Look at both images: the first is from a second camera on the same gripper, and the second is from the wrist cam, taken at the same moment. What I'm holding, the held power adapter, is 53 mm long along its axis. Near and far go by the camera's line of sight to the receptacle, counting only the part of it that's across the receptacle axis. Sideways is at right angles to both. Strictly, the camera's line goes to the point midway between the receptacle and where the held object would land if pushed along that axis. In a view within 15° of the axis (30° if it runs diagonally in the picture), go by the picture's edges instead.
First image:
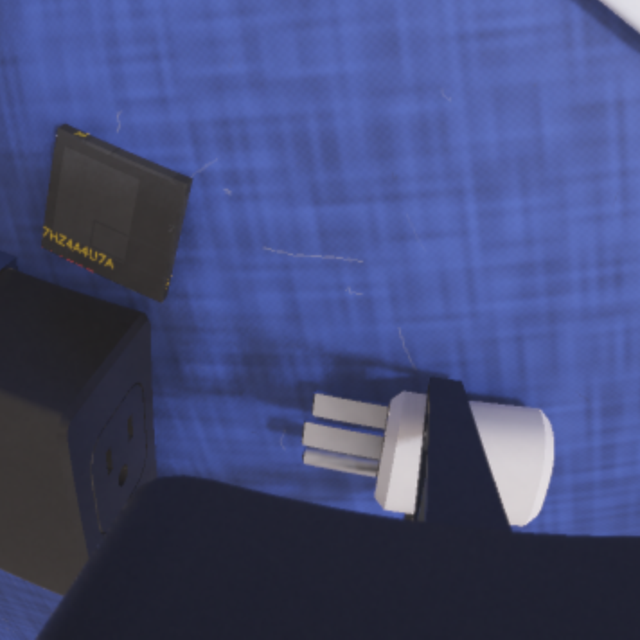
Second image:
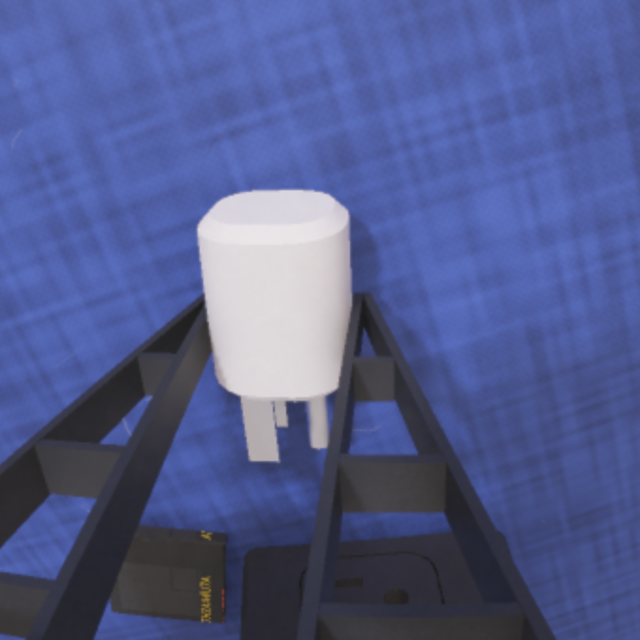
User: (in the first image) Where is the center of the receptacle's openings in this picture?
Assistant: x=121, y=459
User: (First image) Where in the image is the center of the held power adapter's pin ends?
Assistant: x=305, y=434
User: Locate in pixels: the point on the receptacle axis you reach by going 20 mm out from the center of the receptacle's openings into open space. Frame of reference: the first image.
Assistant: x=202, y=483
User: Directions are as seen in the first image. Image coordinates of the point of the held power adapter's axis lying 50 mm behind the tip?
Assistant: x=526, y=466
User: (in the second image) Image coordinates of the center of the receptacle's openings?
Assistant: x=371, y=600
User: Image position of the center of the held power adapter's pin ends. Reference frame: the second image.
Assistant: x=293, y=443
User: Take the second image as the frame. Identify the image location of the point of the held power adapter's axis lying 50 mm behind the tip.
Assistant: x=273, y=223
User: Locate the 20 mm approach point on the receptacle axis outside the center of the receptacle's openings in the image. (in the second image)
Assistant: x=368, y=541
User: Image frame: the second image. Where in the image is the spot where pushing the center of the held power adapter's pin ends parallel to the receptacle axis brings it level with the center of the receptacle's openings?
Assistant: x=308, y=573
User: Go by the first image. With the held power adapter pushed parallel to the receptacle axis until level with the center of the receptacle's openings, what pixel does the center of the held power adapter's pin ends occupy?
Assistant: x=134, y=389
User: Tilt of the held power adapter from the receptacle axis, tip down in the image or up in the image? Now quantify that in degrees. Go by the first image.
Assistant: 0 degrees
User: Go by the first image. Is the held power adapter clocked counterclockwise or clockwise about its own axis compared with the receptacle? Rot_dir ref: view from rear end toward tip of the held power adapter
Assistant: clockwise
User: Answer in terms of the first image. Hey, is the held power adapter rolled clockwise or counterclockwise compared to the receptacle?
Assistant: clockwise
